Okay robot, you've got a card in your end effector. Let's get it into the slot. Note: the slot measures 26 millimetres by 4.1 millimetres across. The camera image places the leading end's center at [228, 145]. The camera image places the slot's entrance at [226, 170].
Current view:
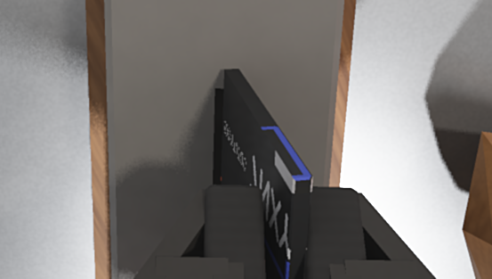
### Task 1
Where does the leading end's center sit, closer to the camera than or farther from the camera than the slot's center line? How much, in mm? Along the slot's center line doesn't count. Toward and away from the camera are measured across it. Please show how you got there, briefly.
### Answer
Leading end at [228, 145], slot at [226, 170]
Gap along the axis ≈ 0.6 mm
Pushed straight in, it lands at [228, 143]
Its miss has a component of 26.7 px closer to the camera
Scale that way ≈ 6.14 px/mm
Offset = 26.7 / 6.14 = 4.3 mm
=> Closer, 4.3 mm
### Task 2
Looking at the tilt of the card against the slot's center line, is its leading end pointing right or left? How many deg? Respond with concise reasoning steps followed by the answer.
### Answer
Leading end at [228, 145]
30 mm back along its center line: [290, 267]
If it were straight, that would be at [236, 264]
The difference has a component of 54.3 px right
At about 9.3 px/mm, that's 54.3 / 9.3 = 5.8 mm
Its tail end leans asin(5.8 / 30) = 11° that way, so its leading end points left
=> Left, 11°
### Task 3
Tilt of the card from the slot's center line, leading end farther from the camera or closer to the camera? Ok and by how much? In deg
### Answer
Closer, 2°
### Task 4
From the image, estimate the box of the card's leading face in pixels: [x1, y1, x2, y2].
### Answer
[219, 68, 238, 217]
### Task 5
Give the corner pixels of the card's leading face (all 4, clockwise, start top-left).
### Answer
[223, 68], [238, 68], [232, 216], [219, 217]
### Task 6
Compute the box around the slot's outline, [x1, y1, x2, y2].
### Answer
[211, 88, 243, 246]
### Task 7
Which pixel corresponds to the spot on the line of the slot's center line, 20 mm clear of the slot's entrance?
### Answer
[230, 244]
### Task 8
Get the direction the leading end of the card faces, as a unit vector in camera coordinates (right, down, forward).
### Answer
[-0.20, -0.34, 0.92]
